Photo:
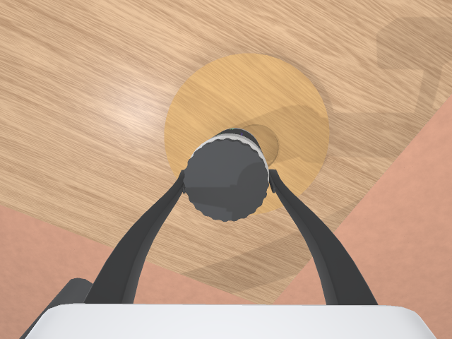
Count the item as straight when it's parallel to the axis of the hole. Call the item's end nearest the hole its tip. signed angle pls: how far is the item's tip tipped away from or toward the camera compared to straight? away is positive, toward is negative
+7°

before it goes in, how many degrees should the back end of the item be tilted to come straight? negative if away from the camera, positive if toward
-7°

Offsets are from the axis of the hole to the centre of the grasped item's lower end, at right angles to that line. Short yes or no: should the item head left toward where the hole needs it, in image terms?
No

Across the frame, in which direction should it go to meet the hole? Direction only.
right

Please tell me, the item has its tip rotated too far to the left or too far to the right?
Too far to the right.

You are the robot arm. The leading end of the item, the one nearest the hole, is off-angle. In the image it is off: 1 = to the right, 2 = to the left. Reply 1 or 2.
1

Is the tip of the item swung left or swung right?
It's swung right.

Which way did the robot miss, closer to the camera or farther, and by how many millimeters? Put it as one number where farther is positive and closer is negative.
-4.3 mm

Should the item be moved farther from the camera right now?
Yes
